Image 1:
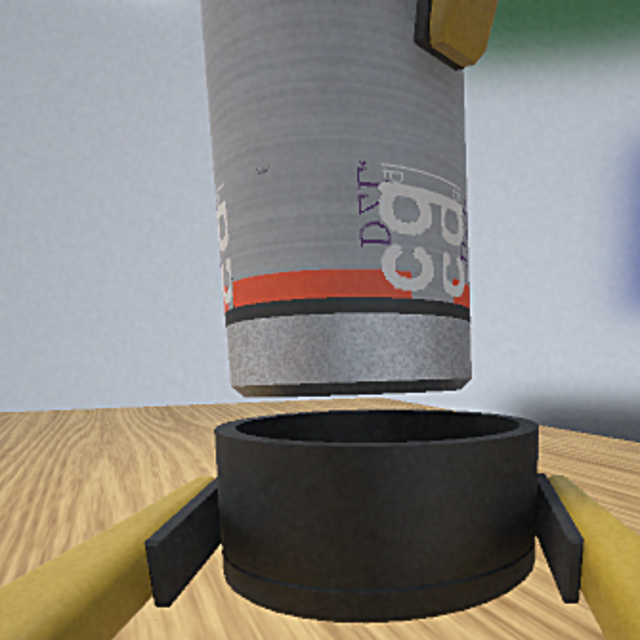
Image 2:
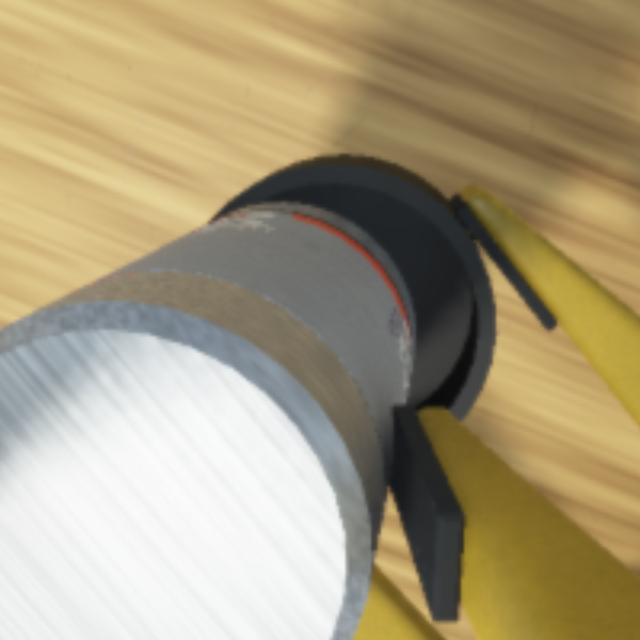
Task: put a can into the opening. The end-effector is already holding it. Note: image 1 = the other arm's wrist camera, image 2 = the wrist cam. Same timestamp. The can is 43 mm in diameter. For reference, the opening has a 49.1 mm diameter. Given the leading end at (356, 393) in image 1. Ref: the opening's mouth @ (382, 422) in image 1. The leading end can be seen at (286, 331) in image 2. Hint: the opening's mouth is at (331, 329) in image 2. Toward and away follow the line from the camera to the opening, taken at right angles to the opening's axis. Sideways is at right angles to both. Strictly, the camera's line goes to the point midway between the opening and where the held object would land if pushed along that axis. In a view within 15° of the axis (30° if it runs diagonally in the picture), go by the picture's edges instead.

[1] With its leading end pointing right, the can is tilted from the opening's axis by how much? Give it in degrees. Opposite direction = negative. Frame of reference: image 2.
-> 3
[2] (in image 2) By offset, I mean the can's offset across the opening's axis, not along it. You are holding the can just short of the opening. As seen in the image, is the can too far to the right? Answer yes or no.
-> No
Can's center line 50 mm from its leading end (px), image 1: (340, 103)
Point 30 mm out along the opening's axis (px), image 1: (379, 245)
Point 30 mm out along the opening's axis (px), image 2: (313, 381)
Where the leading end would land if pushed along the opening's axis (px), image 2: (289, 324)
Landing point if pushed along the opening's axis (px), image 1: (356, 419)
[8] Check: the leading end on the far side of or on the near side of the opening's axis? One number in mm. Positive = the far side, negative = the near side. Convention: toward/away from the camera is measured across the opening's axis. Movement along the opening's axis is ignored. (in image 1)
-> 5.6
